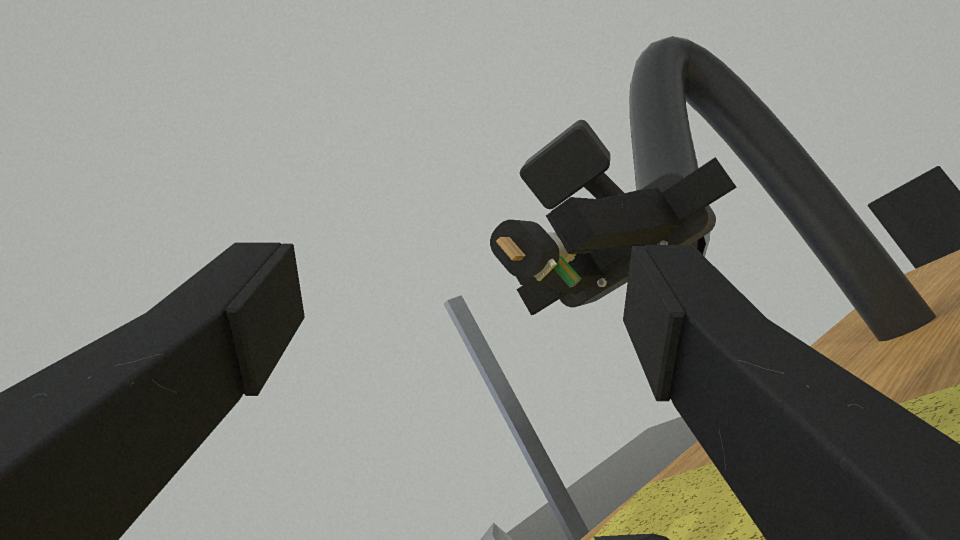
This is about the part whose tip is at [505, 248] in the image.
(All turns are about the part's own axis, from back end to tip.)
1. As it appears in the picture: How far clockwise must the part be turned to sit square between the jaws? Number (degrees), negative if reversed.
11
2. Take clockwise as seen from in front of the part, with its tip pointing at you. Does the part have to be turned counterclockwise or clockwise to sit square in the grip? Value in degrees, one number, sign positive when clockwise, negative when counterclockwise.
11
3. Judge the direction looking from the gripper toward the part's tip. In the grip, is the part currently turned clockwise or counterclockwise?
Clockwise
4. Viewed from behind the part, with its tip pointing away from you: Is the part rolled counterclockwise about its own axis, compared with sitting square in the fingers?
No
